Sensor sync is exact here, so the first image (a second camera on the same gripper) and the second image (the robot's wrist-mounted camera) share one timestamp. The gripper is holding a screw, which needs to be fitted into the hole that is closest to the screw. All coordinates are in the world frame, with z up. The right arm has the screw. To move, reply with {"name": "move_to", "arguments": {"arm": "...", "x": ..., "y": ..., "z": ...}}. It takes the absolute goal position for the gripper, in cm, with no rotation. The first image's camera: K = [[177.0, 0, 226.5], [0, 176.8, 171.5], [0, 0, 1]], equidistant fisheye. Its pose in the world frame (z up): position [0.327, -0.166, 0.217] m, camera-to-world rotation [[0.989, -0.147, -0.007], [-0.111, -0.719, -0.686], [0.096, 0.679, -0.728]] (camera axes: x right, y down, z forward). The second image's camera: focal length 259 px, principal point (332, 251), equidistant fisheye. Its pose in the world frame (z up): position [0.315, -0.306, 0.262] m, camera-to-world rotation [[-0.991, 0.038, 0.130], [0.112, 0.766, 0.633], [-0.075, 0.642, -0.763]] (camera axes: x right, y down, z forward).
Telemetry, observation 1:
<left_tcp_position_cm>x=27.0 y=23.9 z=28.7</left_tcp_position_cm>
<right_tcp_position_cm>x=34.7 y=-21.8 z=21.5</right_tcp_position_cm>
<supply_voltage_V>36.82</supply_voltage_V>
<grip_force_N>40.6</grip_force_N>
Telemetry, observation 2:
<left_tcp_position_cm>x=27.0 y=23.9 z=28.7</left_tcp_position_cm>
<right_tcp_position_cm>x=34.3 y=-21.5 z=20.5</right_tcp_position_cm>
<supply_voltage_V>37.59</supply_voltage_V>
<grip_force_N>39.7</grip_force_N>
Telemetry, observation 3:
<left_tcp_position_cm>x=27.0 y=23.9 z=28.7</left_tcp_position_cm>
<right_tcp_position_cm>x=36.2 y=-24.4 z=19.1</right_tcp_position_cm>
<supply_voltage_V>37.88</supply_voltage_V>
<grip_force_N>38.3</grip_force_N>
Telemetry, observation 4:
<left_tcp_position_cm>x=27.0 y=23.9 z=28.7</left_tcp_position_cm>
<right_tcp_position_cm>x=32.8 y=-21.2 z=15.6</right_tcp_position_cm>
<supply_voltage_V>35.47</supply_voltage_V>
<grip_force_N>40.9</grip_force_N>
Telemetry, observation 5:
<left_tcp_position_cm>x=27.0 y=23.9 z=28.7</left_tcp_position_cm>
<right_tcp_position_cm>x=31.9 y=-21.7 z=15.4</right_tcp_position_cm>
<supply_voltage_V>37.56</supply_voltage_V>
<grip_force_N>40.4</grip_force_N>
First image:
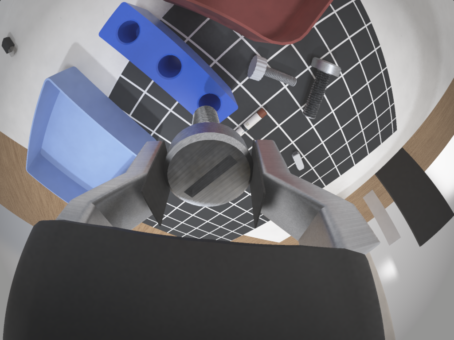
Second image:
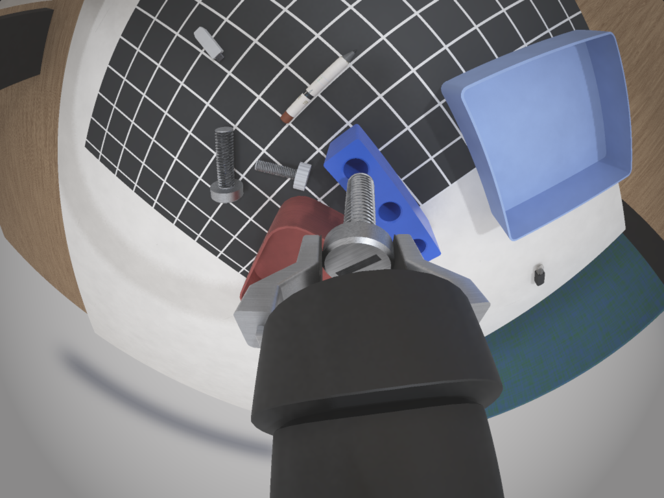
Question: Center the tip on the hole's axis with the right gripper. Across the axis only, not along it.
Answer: {"name": "move_to", "arguments": {"arm": "right", "x": 32.3, "y": -21.7, "z": 15.4}}
